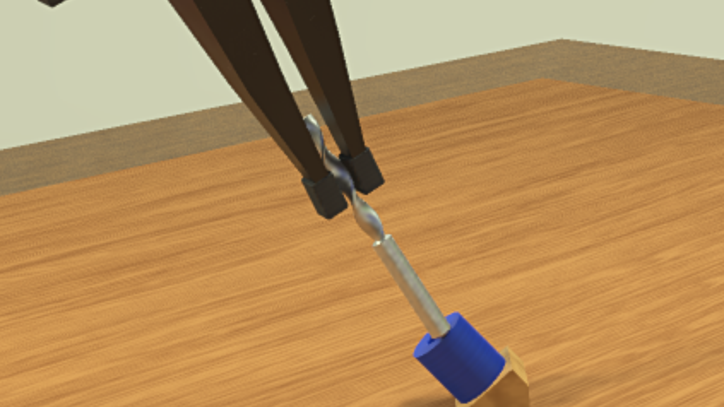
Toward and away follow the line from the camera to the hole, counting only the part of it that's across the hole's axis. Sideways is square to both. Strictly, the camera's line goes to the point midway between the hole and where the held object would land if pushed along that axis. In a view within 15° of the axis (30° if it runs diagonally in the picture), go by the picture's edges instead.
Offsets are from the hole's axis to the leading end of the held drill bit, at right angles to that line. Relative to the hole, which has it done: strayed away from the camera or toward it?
toward

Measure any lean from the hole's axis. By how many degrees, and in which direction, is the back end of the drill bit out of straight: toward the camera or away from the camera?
4°, away from the camera

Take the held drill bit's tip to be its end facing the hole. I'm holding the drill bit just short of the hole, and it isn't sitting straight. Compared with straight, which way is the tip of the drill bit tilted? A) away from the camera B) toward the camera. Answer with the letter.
B

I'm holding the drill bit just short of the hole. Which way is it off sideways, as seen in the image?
Right.

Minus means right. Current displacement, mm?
-1.7 mm

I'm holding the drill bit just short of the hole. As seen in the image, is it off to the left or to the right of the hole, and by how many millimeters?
To the right, 1.7 mm

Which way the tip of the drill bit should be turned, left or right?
It should be turned to the right.

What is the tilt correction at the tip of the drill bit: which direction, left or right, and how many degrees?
Right, 11°

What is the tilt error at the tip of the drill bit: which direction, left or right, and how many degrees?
Left, 11°
